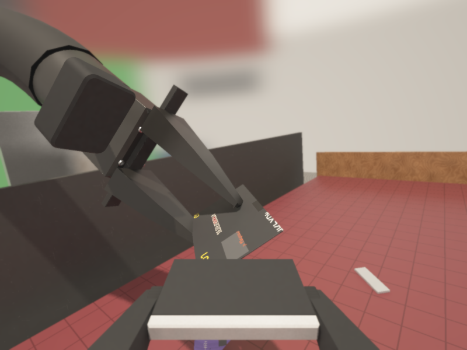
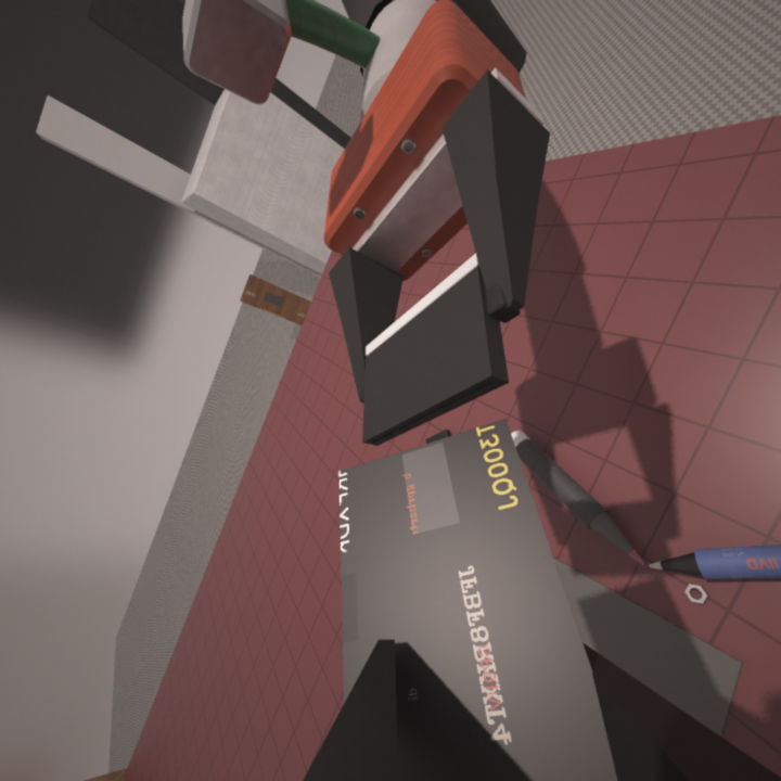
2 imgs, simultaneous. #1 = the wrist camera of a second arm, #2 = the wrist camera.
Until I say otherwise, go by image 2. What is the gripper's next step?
Tilt the held component's rear end 7° left and 11° farther from the camera, pivoting on its tip. Roll it 31° counterclockwise, as seen from its rear end. Shift the held component 1.8 mm right and 4.3 mm closer to the camera. Then push it straight in.
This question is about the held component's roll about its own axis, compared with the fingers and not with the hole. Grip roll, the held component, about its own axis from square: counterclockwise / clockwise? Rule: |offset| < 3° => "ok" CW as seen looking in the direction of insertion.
Counterclockwise
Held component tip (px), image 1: (241, 258)
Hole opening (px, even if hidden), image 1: (233, 264)
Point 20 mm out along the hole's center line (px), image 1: (233, 244)
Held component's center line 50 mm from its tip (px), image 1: (224, 219)
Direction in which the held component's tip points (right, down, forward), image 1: [0.22, 0.25, -0.94]
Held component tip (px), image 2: (417, 446)
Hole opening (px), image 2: (423, 417)
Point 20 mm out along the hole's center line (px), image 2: (425, 484)
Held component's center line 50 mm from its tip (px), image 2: (450, 644)
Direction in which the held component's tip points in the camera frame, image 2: [-0.11, -0.78, 0.61]
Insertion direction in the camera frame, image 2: [0.00, -0.89, 0.45]
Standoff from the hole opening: 7.6 mm
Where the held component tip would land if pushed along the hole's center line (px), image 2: (417, 423)
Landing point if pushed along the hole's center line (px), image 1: (242, 266)
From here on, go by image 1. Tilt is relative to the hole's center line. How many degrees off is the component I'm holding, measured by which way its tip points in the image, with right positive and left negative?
13°
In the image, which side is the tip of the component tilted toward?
Right
